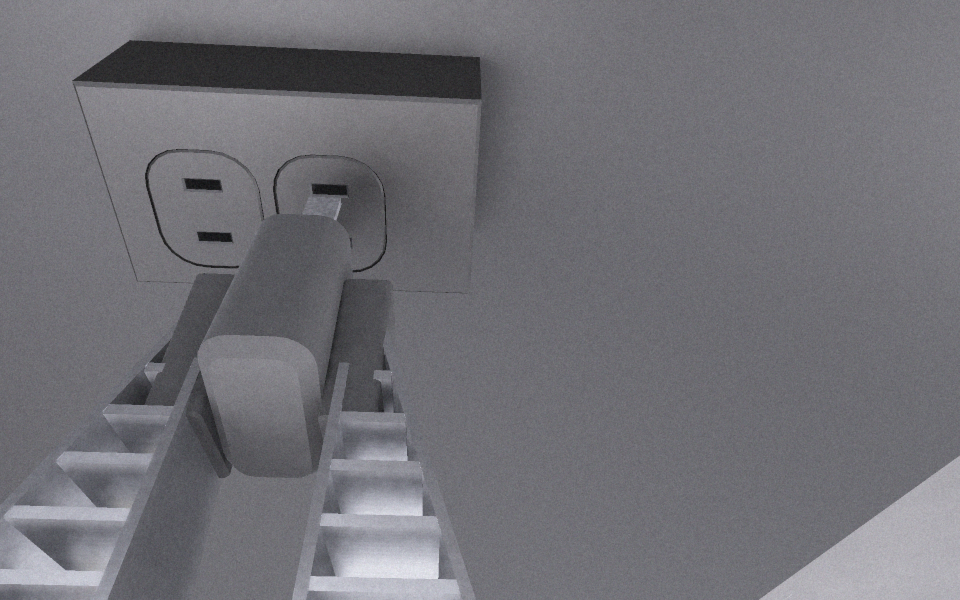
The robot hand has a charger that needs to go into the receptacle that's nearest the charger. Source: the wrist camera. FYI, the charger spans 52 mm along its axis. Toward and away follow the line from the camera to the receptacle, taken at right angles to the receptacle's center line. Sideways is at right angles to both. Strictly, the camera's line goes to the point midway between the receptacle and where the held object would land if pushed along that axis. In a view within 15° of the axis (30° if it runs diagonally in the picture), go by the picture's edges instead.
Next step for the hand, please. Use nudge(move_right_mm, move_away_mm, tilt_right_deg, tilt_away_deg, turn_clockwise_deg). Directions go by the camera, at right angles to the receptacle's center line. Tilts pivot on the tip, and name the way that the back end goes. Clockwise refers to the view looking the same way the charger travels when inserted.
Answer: nudge(0.1, 0.1, 0, 0, 0)
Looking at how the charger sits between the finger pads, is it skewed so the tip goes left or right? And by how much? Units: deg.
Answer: 0°
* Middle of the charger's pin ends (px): (328, 226)
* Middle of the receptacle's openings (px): (331, 217)
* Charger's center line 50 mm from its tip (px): (267, 410)
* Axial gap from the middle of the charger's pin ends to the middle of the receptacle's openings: 3.9 mm
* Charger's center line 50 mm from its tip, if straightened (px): (267, 409)
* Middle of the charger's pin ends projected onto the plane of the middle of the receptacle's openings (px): (331, 216)
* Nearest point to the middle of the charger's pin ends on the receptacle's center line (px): (328, 227)
